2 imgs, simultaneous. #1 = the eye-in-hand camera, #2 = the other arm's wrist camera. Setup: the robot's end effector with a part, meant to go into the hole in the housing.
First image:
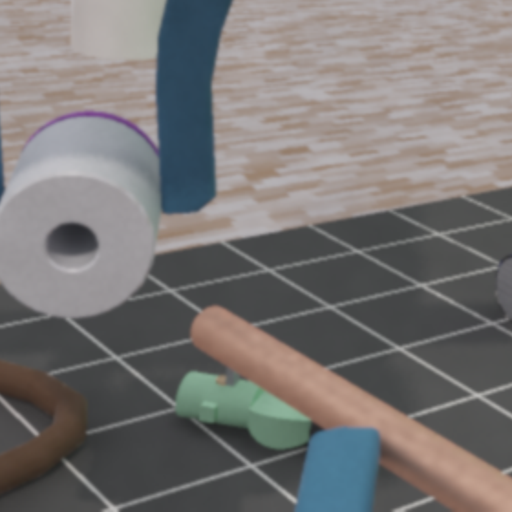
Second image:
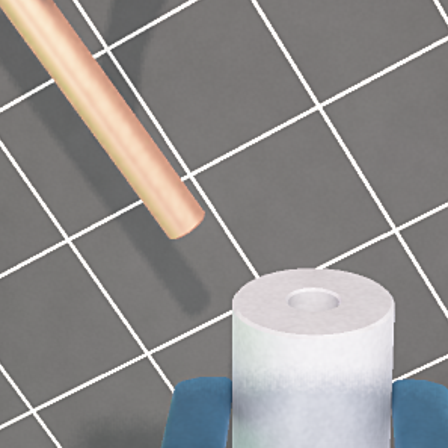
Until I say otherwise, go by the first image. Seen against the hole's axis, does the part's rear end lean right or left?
Right

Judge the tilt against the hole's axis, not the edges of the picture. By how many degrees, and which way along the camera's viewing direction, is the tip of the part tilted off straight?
11° away from the camera

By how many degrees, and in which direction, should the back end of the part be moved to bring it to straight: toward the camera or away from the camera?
11°, away from the camera

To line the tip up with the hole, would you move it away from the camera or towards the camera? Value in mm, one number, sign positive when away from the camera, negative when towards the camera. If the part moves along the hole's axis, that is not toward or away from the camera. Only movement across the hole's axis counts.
-5.9

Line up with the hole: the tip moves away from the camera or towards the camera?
Towards
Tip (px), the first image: [209, 327]
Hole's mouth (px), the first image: [72, 247]
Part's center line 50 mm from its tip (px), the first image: [463, 483]
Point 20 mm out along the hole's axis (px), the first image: [51, 321]
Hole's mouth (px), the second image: [313, 299]
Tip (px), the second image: [188, 226]
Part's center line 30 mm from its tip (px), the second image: [57, 45]
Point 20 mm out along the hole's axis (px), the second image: [315, 150]
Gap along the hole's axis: 5.9 mm
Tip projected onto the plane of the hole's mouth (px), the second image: [188, 267]
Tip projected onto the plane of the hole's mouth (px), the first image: [210, 305]

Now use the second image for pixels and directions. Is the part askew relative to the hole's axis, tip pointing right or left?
Right

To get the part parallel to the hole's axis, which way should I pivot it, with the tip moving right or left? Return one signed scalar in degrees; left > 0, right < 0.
34

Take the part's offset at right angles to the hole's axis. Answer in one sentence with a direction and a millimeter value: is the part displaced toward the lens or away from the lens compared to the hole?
It is displaced 10.8 mm away from the lens.
